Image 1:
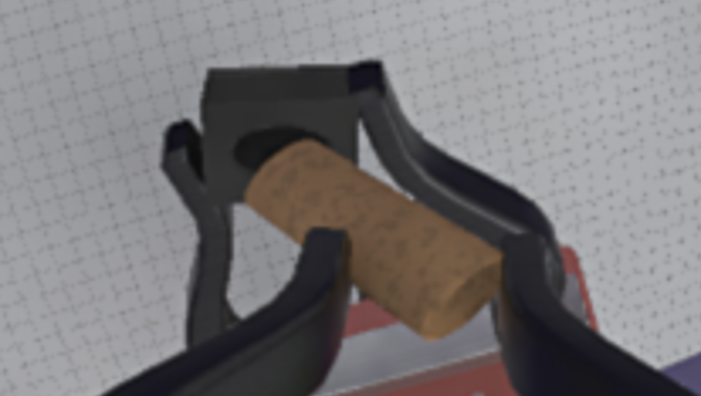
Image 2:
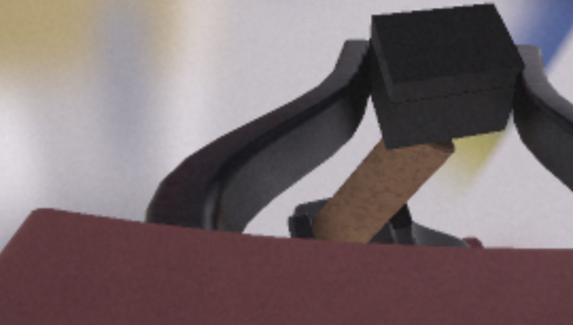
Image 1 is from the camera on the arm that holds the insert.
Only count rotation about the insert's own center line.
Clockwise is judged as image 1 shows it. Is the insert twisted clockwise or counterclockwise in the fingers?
Counterclockwise
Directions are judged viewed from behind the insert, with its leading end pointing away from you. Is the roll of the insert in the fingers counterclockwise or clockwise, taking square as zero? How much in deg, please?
27° counterclockwise
